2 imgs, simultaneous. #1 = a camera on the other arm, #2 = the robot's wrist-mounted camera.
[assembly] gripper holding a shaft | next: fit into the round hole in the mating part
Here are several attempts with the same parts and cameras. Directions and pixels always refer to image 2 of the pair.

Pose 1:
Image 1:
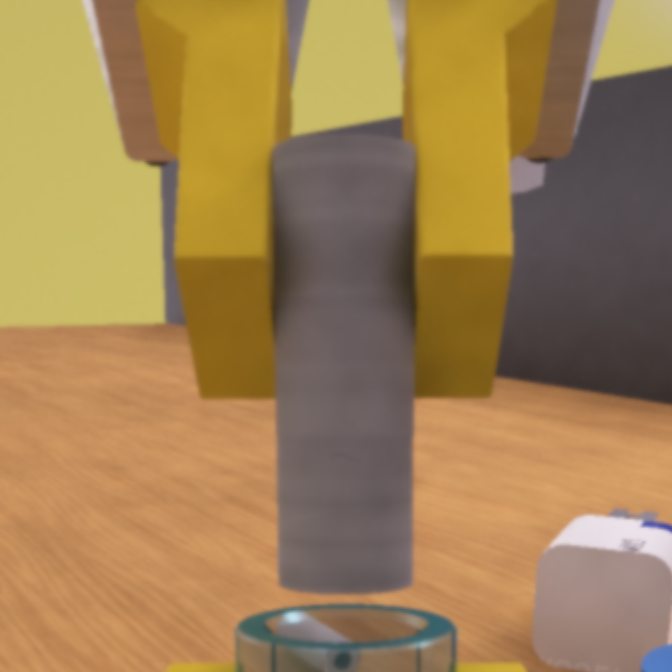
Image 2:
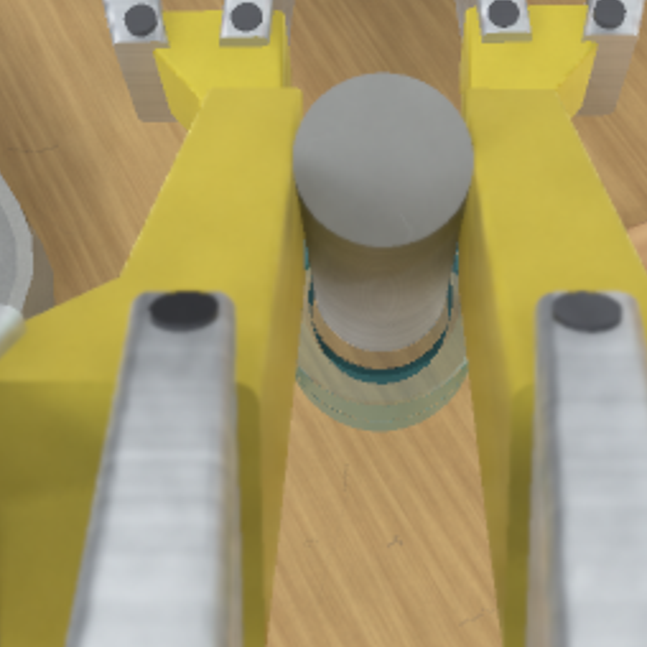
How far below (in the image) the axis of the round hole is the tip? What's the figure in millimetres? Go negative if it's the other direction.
0
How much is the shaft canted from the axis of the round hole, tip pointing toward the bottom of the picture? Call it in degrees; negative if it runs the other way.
0
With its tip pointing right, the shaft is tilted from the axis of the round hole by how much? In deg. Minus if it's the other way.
0
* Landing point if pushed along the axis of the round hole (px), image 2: [380, 293]
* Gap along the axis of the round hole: 5 mm

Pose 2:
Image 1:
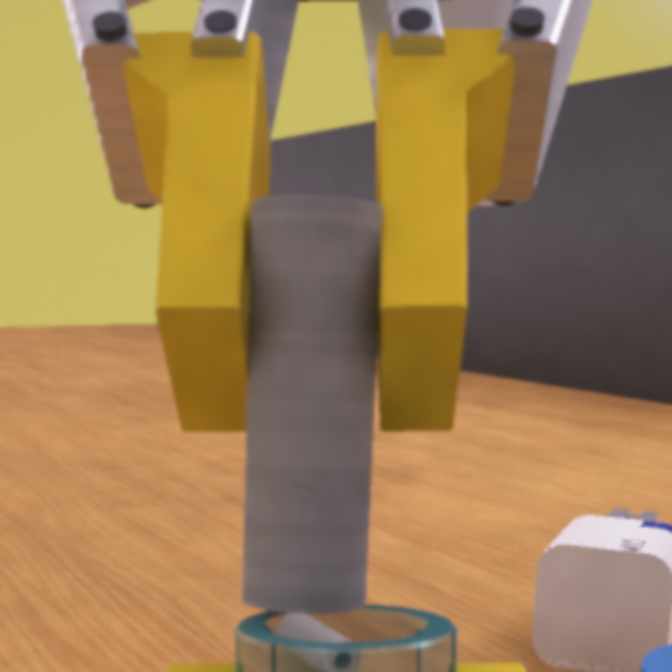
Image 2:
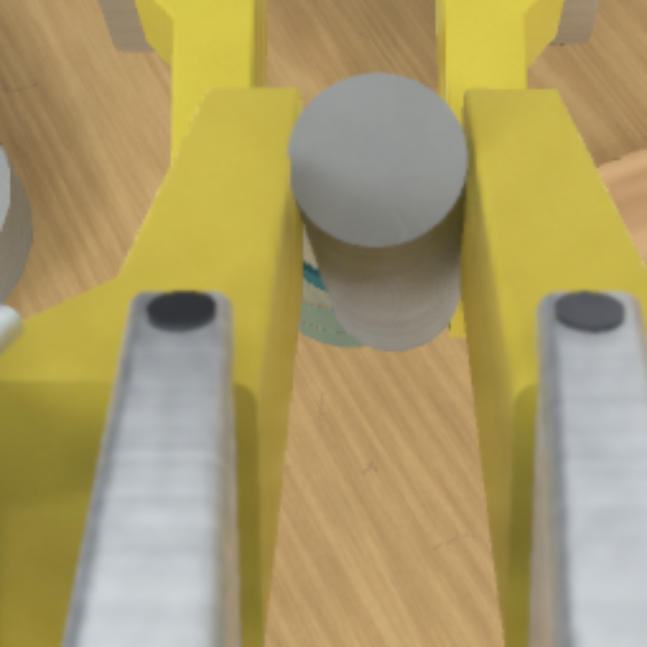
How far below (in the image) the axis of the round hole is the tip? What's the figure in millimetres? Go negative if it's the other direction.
10
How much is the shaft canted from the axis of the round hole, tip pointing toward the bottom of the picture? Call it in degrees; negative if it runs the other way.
0
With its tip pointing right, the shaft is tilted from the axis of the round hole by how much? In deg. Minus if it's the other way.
3
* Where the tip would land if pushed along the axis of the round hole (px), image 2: [394, 285]
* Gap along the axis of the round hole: 1 mm
